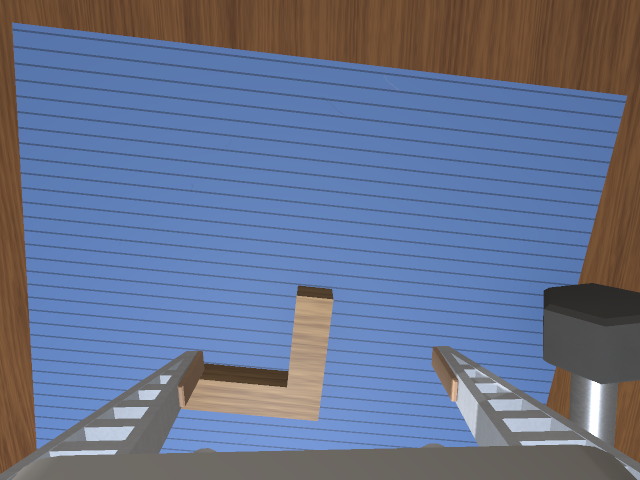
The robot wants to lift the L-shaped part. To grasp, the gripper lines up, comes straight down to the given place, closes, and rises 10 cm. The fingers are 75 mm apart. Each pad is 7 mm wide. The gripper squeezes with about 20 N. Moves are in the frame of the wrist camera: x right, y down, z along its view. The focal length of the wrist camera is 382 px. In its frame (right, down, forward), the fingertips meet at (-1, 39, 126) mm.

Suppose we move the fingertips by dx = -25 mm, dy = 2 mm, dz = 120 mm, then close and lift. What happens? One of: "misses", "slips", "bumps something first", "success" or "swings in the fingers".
success

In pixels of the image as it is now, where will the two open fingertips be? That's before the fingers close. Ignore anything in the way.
(221, 305) and (338, 303)

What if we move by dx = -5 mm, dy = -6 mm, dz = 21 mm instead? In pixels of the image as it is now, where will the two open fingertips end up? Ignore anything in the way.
(207, 327) and (402, 323)

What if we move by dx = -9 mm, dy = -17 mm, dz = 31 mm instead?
(204, 293) and (387, 290)

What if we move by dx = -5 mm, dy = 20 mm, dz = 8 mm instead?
(197, 408) and (411, 404)
